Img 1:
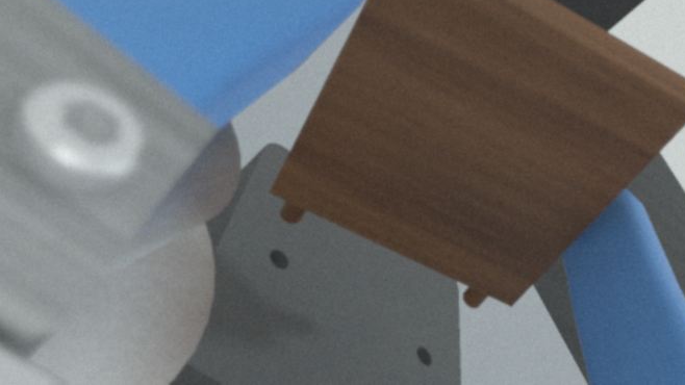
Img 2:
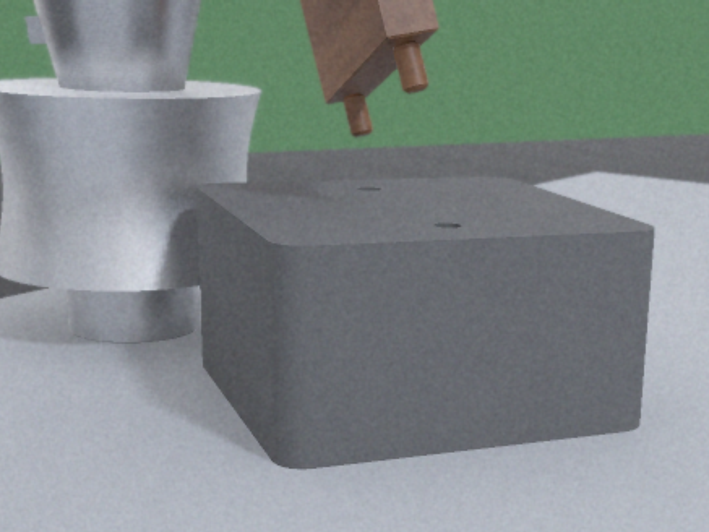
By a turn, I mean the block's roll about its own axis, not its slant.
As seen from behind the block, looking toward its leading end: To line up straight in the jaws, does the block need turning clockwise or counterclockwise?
clockwise

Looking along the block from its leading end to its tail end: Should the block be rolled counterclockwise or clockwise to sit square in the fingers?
counterclockwise

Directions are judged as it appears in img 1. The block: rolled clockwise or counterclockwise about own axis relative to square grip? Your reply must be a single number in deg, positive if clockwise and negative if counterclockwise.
-2

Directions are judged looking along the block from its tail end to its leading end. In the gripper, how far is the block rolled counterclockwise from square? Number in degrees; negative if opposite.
2
